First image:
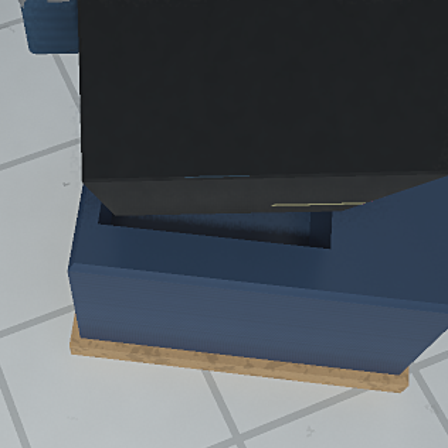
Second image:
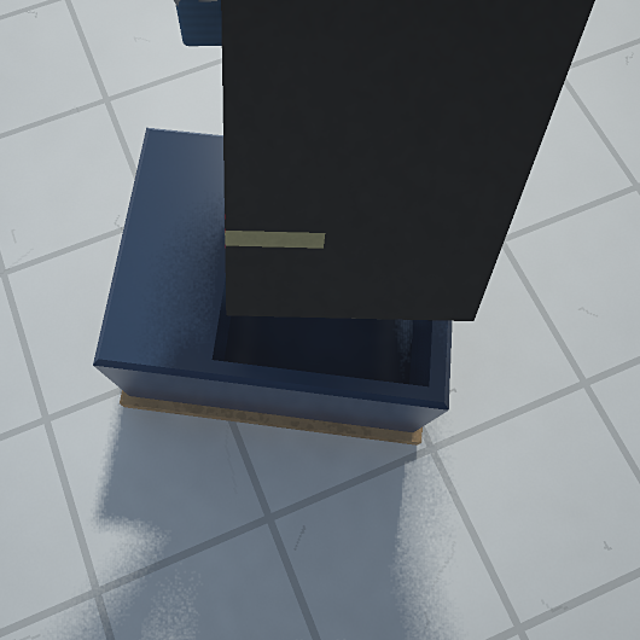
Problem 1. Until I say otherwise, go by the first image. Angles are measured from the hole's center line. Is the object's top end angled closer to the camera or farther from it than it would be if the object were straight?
It's angled closer to the camera.
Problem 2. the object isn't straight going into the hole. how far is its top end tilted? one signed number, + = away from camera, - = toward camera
-28°
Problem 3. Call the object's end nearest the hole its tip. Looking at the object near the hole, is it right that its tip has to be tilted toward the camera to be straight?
Yes
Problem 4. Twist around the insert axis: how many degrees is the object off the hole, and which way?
7°, counterclockwise
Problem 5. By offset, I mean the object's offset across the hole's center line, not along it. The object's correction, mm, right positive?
0.7 mm
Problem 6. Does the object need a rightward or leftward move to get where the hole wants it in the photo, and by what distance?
Rightward, 0.7 mm
